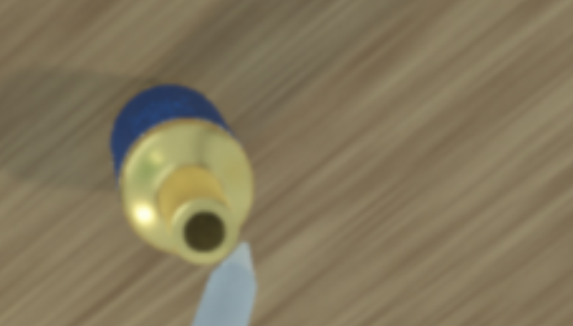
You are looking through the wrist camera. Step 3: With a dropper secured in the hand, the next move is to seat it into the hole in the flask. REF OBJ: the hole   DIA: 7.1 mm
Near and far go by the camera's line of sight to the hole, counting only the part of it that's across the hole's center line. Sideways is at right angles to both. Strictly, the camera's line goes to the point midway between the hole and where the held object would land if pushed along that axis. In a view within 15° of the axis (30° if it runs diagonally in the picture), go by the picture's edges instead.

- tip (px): (244, 246)
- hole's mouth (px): (204, 232)
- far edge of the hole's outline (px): (213, 251)
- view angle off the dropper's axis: 16°
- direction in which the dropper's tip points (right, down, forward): [0.14, -0.37, 0.92]
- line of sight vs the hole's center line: 18°
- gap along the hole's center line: 0.3 mm
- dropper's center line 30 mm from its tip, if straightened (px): (275, 309)
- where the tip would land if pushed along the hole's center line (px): (244, 245)

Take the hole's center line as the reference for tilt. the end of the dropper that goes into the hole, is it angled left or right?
right

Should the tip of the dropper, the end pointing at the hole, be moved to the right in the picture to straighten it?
No

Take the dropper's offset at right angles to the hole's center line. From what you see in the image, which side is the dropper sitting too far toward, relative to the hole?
The right

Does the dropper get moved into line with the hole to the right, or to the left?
left

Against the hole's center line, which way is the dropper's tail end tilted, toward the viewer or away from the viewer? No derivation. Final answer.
toward

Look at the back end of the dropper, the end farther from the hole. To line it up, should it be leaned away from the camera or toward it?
Away

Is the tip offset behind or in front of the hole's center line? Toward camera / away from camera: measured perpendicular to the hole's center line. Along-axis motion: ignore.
behind

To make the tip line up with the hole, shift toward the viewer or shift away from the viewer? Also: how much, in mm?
toward, 4.8 mm
